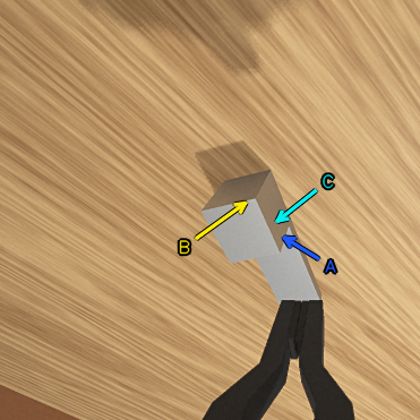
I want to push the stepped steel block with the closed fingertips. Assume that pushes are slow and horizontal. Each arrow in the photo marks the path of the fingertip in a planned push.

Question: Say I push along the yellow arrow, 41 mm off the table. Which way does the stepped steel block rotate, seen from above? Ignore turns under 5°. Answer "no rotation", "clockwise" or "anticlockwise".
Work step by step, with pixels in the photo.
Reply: The push goes from [196, 237] to [245, 203].
In the photo, it goes mostly right.
The center of mass is at [263, 233]. Projected to the push's height, it's at [255, 251].
The push's line passes above the center of mass.
Pushing right, above the center of mass, turns it clockwise.
Answer: clockwise
